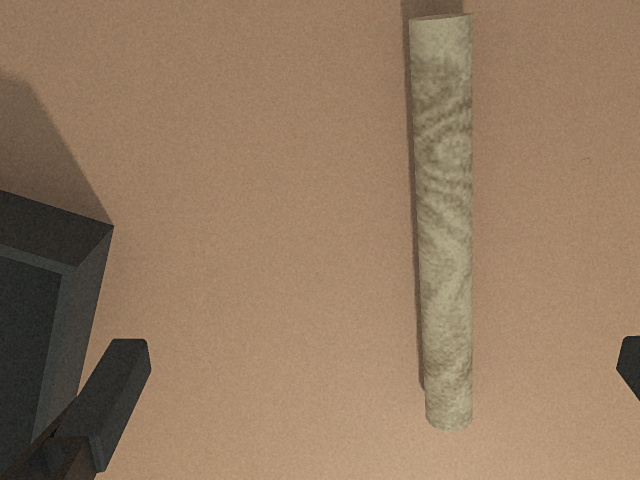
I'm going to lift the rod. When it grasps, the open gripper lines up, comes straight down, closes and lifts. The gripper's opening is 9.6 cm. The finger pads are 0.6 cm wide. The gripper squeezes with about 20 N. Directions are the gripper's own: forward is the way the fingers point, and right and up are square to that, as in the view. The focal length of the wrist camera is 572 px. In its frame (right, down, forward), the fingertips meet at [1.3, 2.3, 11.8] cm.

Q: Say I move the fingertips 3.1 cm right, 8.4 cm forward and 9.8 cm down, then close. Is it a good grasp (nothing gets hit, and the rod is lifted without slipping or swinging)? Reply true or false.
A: false

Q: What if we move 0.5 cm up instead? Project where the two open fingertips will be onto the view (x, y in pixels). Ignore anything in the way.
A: [146, 332] and [623, 330]

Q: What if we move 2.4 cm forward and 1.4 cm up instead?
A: [171, 244] and [582, 241]

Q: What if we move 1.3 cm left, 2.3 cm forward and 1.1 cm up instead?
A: [117, 258] and [526, 255]

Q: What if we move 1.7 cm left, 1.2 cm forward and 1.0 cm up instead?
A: [81, 287] and [521, 284]

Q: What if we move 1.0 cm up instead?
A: [143, 313] and [629, 310]
